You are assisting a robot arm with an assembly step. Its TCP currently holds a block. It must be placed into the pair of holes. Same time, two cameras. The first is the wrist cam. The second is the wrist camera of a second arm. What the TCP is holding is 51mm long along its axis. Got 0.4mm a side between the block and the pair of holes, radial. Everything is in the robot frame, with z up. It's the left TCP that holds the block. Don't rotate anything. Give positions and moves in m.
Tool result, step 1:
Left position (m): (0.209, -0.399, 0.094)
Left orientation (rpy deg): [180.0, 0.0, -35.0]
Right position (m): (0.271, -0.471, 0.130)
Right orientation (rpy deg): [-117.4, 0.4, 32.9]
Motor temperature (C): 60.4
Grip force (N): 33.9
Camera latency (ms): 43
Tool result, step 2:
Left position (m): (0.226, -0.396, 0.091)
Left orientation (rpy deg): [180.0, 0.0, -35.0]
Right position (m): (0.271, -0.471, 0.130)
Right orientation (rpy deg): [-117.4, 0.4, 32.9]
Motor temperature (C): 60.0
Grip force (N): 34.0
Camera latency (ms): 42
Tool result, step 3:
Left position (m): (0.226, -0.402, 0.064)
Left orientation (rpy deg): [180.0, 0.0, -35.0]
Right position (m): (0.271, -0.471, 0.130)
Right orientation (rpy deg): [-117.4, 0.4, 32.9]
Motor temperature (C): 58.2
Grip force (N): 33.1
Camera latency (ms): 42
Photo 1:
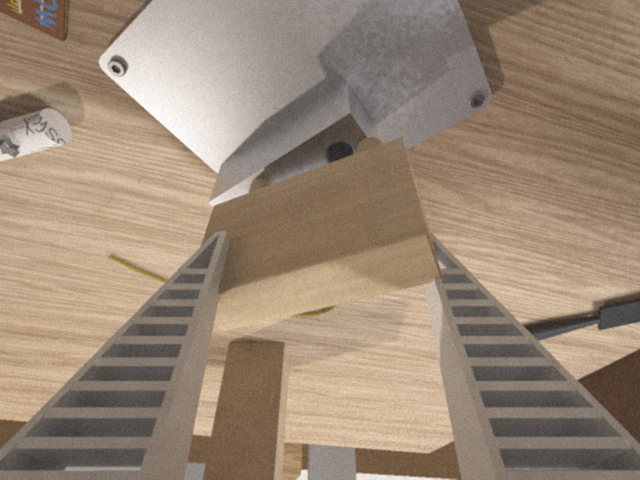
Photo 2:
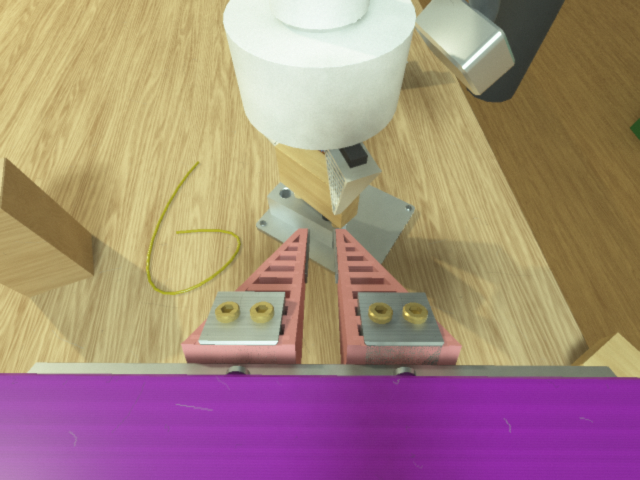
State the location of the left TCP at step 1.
(0.209, -0.399, 0.094)

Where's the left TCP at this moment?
(0.226, -0.402, 0.064)

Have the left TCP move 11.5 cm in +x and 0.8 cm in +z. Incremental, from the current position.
(0.115, 0.000, 0.008)

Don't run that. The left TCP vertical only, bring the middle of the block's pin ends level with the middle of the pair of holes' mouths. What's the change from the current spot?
(0.000, 0.000, 0.000)
